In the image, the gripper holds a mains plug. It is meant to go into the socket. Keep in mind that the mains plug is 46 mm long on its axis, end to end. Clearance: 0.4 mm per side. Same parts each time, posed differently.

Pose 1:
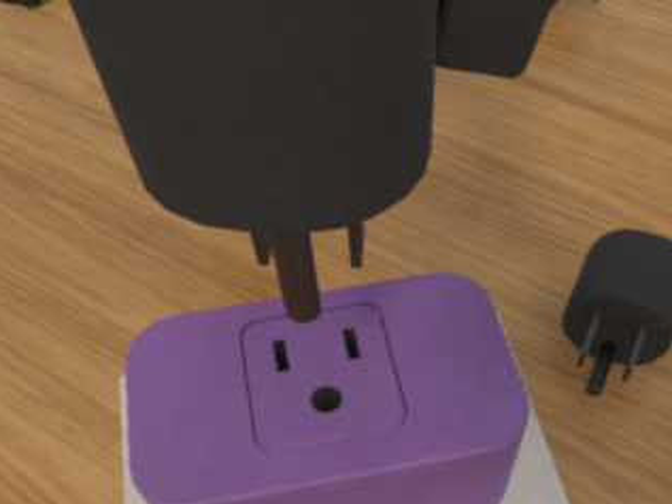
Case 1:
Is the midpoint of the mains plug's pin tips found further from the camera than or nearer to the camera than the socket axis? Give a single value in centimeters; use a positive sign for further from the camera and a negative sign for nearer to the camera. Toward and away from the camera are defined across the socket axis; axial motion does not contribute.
-0.5
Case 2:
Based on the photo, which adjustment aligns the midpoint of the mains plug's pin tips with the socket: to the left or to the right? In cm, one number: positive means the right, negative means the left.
-0.1
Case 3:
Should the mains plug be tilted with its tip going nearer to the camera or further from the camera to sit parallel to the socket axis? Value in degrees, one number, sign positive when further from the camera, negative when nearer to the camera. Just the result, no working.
0.3
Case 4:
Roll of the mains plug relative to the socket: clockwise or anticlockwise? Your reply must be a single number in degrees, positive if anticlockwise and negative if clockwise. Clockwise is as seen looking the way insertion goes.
-14.6

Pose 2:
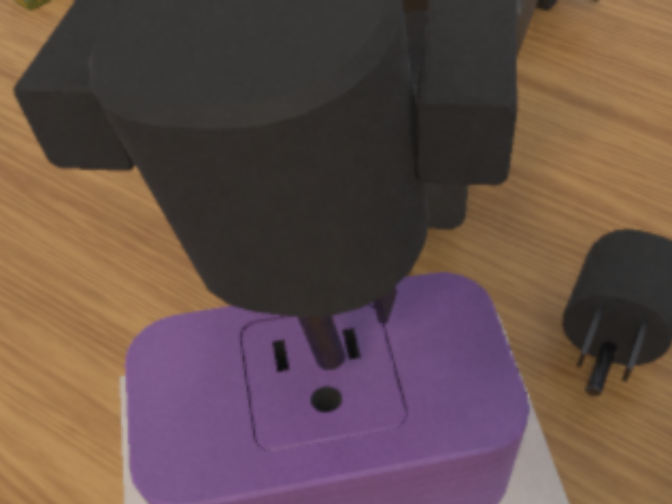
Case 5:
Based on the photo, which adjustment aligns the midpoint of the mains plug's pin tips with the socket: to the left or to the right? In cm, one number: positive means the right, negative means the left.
-0.5
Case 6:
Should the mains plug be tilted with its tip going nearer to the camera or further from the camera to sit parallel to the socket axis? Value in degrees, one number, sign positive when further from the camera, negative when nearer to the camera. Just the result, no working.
-0.4
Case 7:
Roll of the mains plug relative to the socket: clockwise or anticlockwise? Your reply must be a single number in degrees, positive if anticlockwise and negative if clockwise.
-27.3

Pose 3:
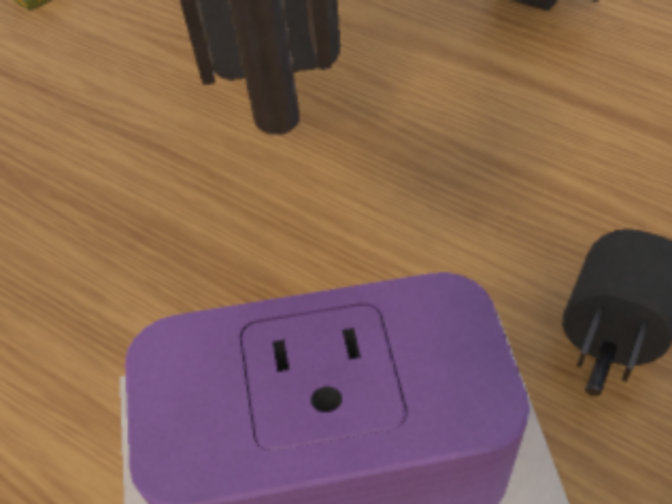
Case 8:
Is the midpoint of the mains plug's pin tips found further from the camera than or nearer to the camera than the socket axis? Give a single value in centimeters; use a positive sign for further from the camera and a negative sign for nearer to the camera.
0.0
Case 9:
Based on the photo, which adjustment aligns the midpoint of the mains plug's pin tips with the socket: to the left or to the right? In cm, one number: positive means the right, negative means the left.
0.0
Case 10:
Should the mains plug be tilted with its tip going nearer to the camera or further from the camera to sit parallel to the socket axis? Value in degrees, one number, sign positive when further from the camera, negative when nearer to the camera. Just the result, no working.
0.0
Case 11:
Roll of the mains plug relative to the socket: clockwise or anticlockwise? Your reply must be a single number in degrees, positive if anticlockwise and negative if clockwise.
0.0

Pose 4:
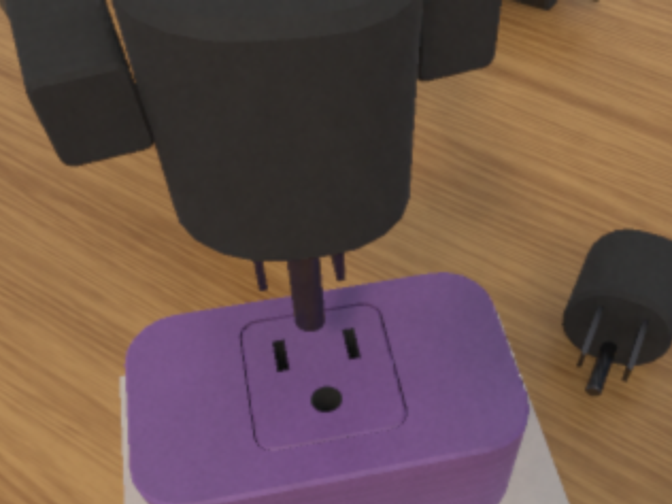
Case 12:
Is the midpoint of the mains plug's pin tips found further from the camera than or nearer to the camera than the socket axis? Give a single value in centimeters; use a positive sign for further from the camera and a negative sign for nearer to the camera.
0.6
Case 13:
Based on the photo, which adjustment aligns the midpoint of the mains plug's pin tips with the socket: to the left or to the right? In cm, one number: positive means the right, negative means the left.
0.0
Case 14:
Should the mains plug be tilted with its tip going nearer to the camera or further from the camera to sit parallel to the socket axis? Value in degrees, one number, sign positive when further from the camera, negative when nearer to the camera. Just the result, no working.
1.2
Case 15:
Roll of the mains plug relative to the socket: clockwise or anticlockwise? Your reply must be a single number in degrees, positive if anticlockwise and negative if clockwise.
0.2
